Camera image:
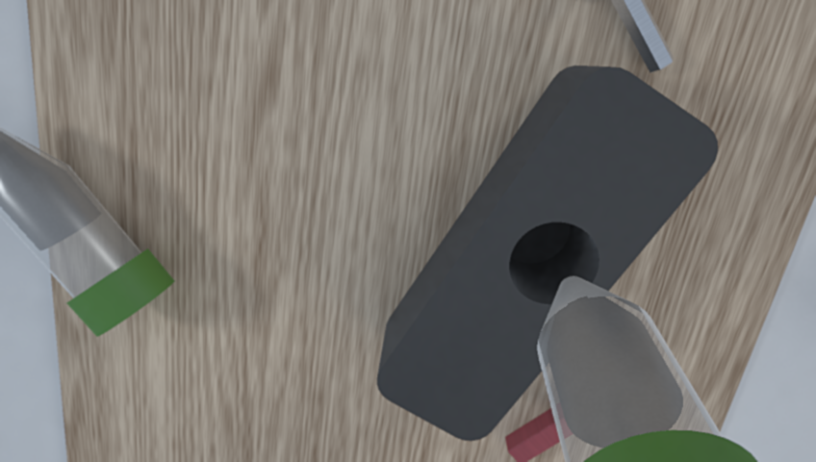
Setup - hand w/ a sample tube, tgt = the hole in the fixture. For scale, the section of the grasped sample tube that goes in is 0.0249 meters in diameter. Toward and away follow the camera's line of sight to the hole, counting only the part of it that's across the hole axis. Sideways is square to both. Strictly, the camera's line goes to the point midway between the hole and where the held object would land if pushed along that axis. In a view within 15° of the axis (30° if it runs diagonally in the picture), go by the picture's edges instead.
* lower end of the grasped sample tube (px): [572, 286]
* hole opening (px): [553, 264]
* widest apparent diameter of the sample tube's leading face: 25 px
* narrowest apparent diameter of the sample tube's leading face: 20 px
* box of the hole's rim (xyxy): [509, 221, 599, 304]
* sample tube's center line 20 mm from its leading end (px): [593, 337]
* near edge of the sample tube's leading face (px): [566, 278]
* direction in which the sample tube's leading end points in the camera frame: [0.05, -0.46, 0.89]
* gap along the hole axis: 1.75 cm

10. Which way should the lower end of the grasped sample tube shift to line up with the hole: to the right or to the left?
left

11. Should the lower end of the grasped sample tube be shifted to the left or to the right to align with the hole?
left

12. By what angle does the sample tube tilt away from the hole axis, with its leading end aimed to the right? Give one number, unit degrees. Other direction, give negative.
5

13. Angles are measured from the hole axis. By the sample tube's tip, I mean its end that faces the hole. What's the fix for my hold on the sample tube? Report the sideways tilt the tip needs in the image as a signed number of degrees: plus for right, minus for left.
-5°

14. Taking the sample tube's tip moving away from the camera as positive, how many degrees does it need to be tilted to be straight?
7°

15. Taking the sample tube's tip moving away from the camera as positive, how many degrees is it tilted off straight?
-7°
